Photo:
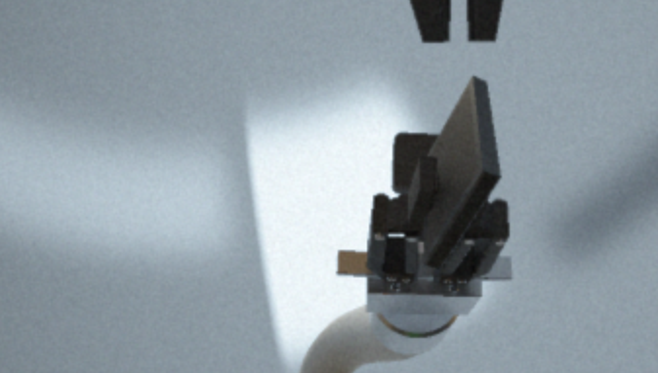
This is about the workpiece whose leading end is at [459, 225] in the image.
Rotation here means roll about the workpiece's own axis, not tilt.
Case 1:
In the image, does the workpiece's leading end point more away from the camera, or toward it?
toward
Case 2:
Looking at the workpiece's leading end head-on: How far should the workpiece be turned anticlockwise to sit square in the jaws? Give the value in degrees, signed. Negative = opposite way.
19
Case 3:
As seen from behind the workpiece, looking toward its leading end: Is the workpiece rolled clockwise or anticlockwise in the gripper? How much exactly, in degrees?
anticlockwise, 19 deg
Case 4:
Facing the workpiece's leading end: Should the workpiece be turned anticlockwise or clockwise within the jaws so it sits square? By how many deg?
anticlockwise, 19 deg
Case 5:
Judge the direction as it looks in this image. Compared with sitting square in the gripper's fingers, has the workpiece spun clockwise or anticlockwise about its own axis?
clockwise
